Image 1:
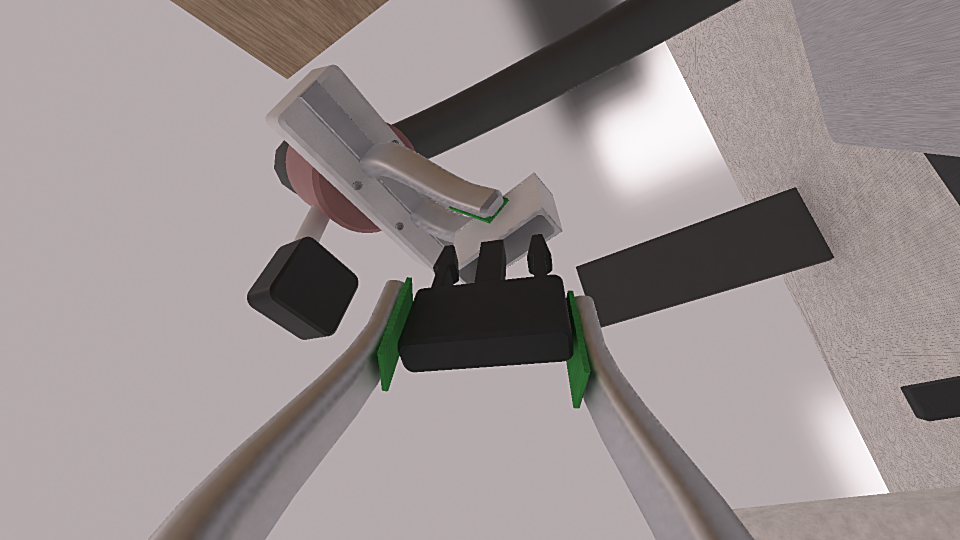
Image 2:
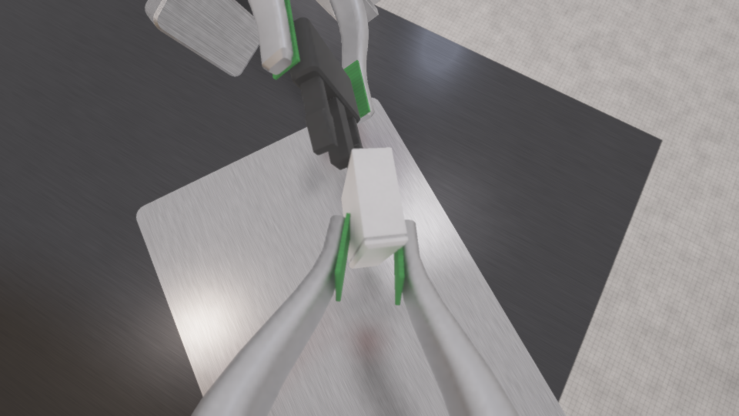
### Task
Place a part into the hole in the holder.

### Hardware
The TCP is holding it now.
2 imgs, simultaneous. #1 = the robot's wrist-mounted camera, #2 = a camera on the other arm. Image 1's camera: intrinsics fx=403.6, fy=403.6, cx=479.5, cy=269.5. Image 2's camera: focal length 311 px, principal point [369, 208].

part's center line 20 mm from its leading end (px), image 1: [490, 284]
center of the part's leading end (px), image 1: [494, 250]

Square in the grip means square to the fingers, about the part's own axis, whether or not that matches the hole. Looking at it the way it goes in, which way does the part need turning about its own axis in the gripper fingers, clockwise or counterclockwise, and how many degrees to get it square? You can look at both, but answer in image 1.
13° clockwise

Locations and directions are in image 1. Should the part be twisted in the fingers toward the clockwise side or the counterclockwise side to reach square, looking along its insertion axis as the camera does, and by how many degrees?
the clockwise side, 13 degrees
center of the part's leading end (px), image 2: [344, 164]
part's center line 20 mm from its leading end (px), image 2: [333, 116]
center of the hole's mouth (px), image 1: [504, 253]

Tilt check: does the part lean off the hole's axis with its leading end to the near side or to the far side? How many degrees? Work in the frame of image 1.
4 deg to the far side

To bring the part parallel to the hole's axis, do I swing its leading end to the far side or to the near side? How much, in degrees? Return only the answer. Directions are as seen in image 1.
4 deg to the near side

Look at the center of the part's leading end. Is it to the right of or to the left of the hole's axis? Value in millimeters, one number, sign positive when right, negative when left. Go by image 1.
-3.3

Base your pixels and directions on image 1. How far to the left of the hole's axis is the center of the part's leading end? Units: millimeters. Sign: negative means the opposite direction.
3.3
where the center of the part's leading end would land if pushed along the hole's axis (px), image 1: [493, 241]
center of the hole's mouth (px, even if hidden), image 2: [362, 176]
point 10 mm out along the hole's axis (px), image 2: [358, 151]
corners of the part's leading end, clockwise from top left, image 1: [443, 245], [542, 233], [544, 254], [448, 265]

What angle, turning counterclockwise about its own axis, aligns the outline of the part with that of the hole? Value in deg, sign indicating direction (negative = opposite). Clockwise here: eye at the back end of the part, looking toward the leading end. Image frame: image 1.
30

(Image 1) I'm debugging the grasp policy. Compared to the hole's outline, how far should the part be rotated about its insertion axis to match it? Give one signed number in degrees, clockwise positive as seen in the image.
-30°
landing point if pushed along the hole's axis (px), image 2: [346, 177]
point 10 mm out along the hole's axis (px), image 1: [504, 270]

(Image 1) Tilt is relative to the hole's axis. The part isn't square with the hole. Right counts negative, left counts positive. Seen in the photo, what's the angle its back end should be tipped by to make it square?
-3°

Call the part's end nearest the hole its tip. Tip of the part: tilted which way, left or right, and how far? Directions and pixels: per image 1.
3° to the right

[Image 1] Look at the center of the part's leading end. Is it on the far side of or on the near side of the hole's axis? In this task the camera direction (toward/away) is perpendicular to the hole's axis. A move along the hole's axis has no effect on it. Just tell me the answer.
near side

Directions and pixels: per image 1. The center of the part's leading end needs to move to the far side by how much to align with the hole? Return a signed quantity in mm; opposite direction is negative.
4.6
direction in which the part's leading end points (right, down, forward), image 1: [0.08, -0.53, 0.85]

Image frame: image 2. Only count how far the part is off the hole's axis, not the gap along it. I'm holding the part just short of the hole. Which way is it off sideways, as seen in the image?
Left.
